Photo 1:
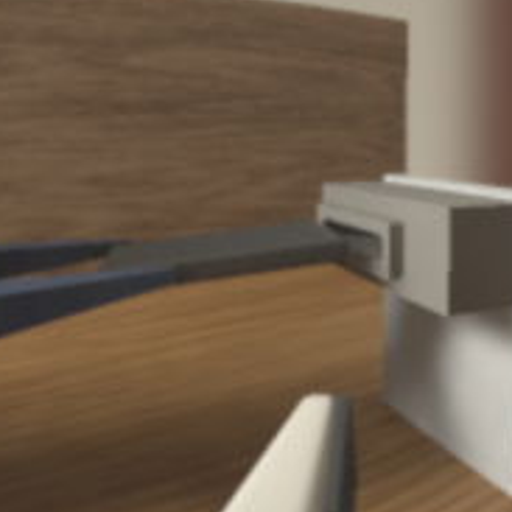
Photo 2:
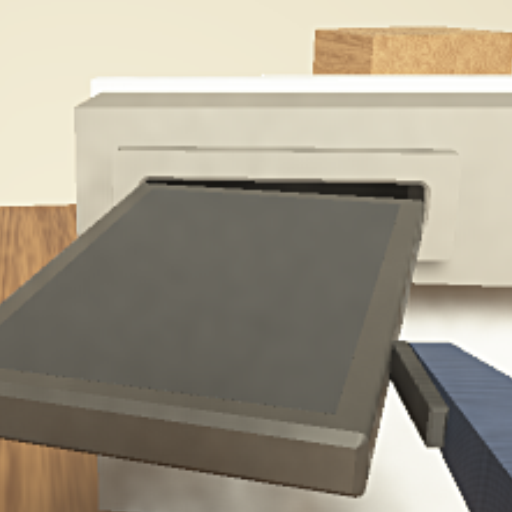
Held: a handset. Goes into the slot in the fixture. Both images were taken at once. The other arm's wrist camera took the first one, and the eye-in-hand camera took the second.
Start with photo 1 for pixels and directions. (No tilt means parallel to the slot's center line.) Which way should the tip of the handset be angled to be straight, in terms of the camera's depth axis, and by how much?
Away from the camera, 11°
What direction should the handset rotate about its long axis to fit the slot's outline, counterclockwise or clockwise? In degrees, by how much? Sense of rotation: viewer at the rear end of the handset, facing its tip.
0 degrees
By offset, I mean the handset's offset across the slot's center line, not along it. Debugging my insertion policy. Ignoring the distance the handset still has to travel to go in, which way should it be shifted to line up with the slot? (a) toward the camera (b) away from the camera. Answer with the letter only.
a
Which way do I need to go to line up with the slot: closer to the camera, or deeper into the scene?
Closer to the camera.
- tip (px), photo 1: (331, 237)
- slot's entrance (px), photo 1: (349, 238)
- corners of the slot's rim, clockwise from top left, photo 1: (323, 218), (381, 236), (381, 261), (323, 239)
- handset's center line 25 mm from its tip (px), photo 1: (275, 245)
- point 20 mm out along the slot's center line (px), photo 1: (307, 241)
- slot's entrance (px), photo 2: (279, 205)
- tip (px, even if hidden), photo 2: (275, 210)
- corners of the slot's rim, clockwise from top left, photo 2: (141, 180), (427, 184), (422, 230), (141, 224)
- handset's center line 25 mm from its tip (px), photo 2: (249, 247)
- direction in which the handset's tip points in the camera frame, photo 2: [0.36, -0.40, 0.84]
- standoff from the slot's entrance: 8 mm
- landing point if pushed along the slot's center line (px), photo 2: (275, 202)
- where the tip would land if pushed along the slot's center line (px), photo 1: (348, 236)
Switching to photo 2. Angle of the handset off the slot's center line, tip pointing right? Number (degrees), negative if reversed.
10
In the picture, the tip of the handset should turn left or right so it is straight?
left
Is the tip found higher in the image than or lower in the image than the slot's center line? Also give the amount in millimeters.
1 mm higher
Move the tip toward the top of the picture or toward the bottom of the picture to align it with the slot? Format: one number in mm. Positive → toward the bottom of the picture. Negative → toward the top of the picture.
1
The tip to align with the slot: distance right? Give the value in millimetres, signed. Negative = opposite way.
1
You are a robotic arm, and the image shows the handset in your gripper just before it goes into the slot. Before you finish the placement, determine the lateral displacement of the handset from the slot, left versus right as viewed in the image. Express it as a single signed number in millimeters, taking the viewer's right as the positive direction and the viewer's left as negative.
-1 mm
